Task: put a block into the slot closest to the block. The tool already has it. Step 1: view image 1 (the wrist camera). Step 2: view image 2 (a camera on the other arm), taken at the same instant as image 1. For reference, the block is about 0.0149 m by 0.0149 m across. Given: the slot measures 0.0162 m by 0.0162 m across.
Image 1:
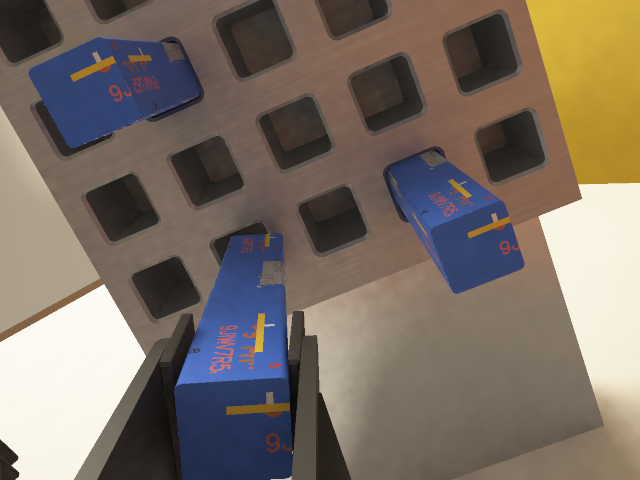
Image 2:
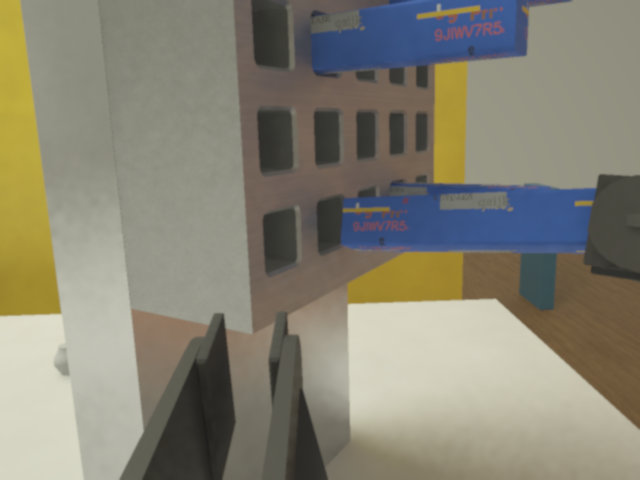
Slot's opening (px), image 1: [247, 256]
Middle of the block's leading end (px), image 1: [258, 260]
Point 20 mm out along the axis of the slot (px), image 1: [240, 281]
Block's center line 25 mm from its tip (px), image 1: [254, 286]
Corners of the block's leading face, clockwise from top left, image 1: [230, 235], [282, 233], [285, 283], [233, 286]
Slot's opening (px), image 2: [331, 224]
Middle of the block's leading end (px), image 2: [351, 225]
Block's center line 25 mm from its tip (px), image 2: [428, 224]
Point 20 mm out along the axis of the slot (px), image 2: [389, 228]
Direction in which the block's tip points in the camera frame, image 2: [-0.89, 0.00, 0.46]
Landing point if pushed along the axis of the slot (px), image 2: [337, 224]
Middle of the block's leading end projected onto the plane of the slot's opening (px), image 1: [259, 253]

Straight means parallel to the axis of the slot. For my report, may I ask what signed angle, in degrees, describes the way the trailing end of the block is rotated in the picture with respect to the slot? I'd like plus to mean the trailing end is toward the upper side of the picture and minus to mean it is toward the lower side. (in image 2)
+5°

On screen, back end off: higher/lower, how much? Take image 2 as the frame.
Higher, 5°

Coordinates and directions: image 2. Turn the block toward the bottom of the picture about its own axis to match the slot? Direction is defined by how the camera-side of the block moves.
Yes

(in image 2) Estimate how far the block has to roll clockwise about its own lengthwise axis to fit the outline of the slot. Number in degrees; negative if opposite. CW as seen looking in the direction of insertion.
-21

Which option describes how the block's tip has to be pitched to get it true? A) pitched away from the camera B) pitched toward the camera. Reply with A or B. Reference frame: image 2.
A

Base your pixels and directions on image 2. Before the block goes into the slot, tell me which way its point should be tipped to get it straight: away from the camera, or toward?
Away

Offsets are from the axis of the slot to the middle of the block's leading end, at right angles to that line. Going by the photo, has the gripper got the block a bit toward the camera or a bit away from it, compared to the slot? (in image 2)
A bit away from the camera, 3 mm.

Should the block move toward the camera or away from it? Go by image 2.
toward
